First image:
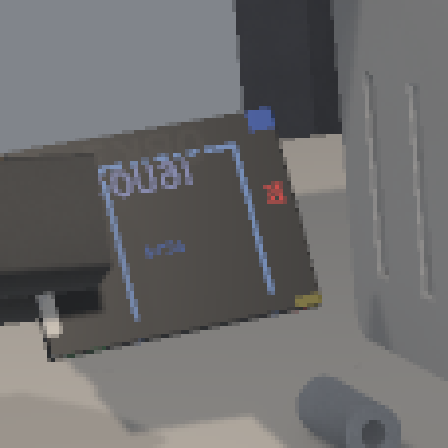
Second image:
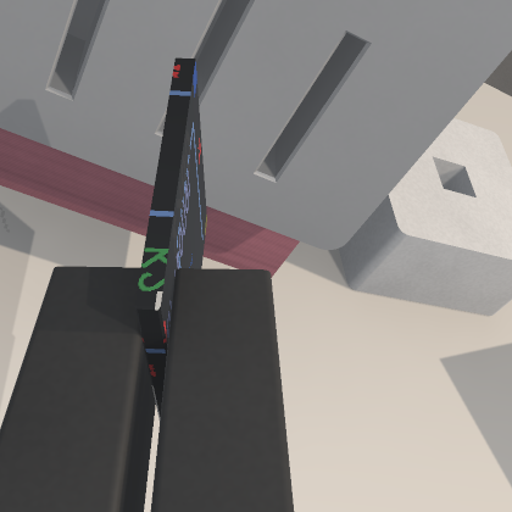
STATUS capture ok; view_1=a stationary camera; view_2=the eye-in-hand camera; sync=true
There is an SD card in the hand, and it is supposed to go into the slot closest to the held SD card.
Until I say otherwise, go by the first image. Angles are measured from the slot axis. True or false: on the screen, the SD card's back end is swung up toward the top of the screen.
False

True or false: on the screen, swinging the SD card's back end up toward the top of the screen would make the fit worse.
False

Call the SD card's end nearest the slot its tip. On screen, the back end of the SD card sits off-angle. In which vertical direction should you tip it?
Up
